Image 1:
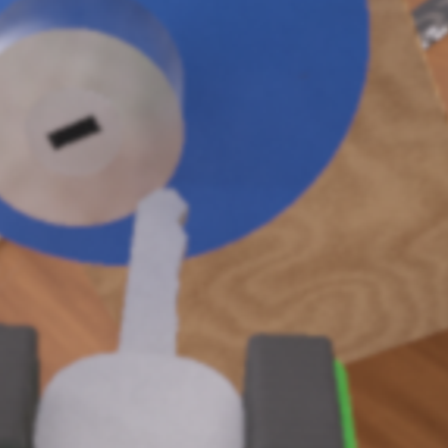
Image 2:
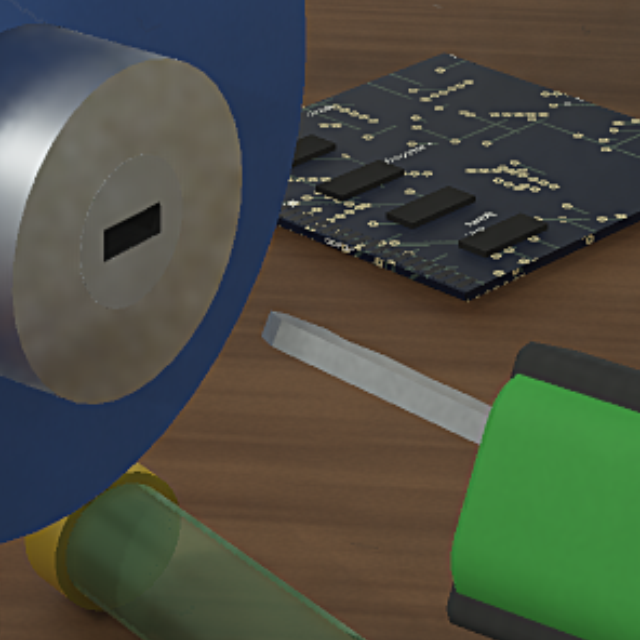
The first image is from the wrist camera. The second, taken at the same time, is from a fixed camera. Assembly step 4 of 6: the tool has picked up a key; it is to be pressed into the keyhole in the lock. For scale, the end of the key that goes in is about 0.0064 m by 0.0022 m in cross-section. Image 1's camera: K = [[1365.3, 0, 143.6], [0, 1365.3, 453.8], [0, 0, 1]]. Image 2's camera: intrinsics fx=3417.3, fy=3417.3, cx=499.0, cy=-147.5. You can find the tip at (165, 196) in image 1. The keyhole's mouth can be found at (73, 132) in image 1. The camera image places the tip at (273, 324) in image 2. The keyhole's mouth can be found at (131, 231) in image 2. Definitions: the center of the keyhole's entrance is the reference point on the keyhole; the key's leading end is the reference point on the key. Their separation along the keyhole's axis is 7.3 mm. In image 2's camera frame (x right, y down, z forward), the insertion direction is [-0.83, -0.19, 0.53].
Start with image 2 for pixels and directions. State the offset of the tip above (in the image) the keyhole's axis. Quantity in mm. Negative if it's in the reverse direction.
-3.6
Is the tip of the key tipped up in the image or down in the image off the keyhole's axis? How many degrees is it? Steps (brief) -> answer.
Tip at (273, 324)
20 mm back along its center line: (464, 414)
If it were straight, that would be at (478, 392)
The difference has a component of 25.2 px down in the image
At about 13.18 px/mm, that's 25.2 / 13.18 = 1.9 mm
Its rear end leans asin(1.9 / 20) = 5° that way, so its tip points up in the image
Final answer: up, 5°
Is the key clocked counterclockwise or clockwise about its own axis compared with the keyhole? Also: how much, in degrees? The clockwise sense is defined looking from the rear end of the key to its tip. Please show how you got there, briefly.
Across its tip, its midline runs from (268, 337) to (277, 312)
Matched to the keyhole, that would run from (272, 337) to (273, 312)
So it's rolled about 27° clockwise
Final answer: clockwise, 27°
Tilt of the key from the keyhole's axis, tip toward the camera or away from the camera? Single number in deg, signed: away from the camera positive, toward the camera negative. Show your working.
If it were straight, the key would be seen about 56° from end-on
It's seen about 54° from end-on
Its rear end leans 56 - 54 = 2° toward the camera, so its tip points away from the camera
Final answer: 2
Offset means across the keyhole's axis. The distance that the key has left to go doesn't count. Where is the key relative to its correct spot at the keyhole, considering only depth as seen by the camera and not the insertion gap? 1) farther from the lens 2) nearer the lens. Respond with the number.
1
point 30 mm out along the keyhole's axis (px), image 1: (57, 269)
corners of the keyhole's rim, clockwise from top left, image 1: (44, 134), (93, 113), (103, 131), (54, 151)
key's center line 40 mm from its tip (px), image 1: (140, 429)
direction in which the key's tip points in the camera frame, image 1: [0.08, -0.74, 0.67]
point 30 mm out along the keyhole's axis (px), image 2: (445, 331)
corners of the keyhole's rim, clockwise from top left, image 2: (102, 230), (159, 201), (160, 232), (103, 262)
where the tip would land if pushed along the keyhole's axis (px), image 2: (202, 301)
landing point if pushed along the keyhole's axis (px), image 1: (166, 166)
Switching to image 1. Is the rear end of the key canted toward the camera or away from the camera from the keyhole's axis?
away
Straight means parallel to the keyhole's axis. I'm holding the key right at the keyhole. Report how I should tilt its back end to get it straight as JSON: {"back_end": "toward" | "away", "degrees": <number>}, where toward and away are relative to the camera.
{"back_end": "toward", "degrees": 5}
